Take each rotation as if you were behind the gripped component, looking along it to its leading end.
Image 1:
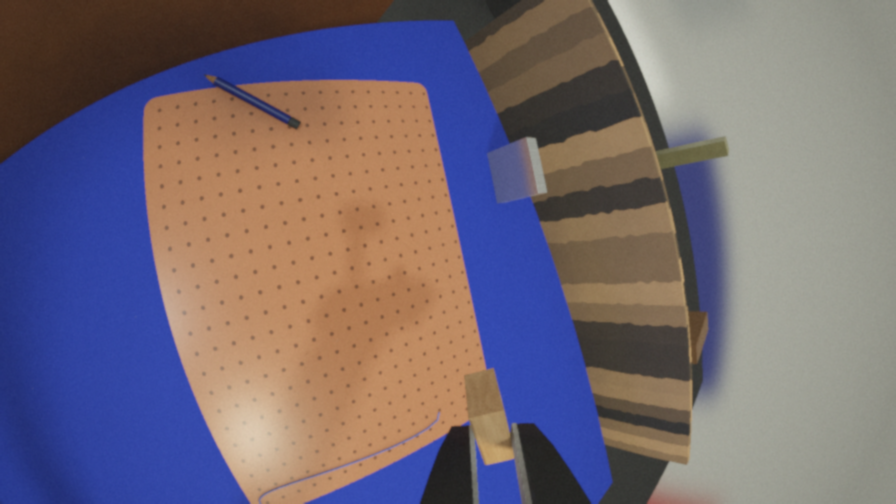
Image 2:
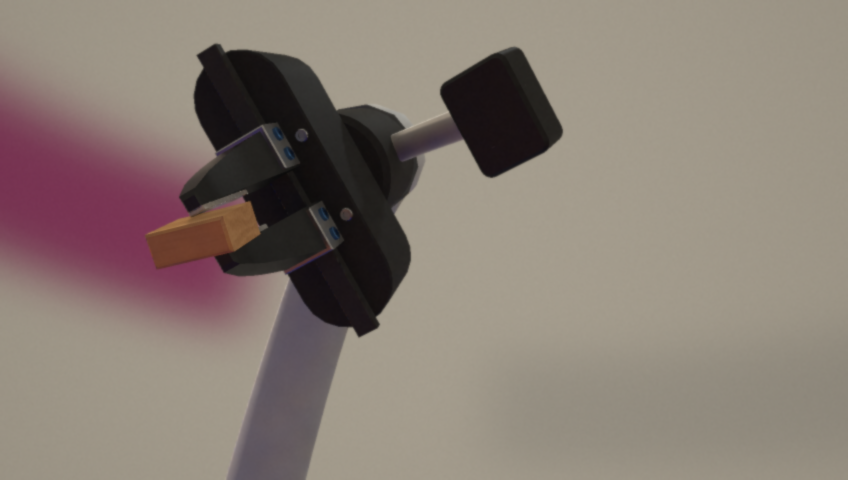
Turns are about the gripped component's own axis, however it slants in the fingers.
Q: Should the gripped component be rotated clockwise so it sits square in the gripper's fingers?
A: yes
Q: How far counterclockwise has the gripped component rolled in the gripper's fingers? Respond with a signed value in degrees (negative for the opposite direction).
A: +15
